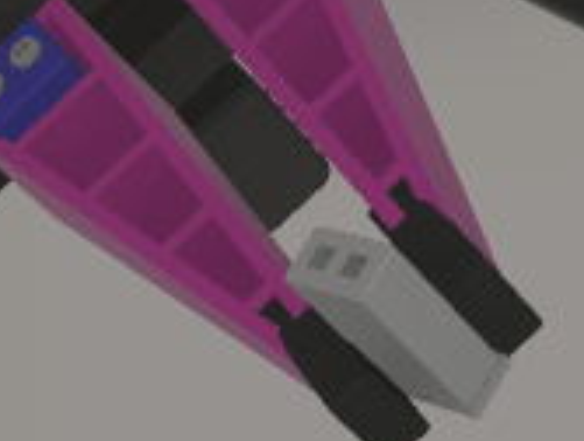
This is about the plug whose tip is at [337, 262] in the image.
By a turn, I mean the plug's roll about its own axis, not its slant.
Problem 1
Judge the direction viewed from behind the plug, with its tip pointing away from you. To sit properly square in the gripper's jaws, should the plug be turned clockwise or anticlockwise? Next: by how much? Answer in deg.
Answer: 24 degrees anticlockwise
